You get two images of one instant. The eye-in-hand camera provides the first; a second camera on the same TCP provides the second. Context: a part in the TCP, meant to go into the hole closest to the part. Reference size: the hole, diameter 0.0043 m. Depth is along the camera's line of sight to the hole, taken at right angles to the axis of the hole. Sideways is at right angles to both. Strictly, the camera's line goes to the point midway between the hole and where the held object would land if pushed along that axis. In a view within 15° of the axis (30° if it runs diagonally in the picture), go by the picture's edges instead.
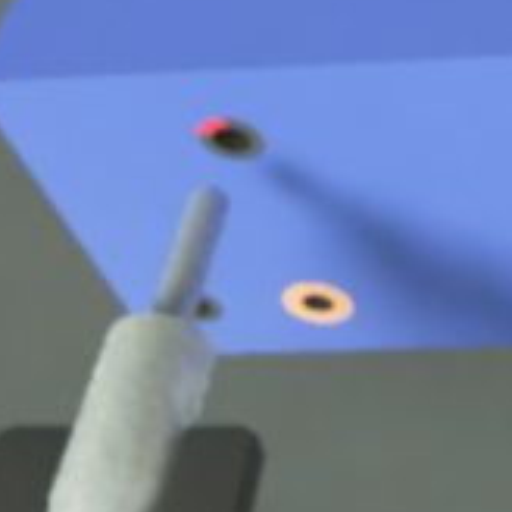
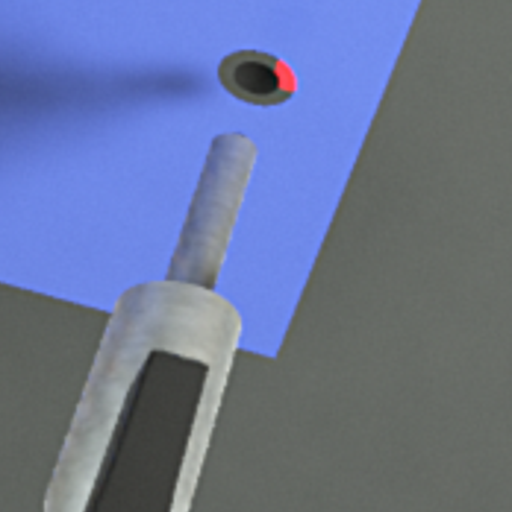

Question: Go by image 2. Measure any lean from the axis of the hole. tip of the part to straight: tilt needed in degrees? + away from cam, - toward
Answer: +2.3°
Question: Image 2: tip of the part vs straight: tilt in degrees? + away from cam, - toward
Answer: -2.3°
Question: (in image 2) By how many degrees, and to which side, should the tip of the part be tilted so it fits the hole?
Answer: 3.3° to the right
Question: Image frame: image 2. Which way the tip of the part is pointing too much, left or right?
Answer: It points too much to the left.
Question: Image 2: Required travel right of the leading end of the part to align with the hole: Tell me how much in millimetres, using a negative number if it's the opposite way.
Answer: -0.5
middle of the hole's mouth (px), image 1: (231, 139)
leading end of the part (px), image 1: (212, 195)
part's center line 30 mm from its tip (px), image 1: (125, 461)
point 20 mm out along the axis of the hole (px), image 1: (177, 300)
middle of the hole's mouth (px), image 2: (256, 78)
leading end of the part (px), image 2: (235, 142)
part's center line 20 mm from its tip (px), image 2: (171, 338)
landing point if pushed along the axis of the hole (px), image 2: (261, 80)
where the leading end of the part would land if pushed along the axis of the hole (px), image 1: (231, 136)
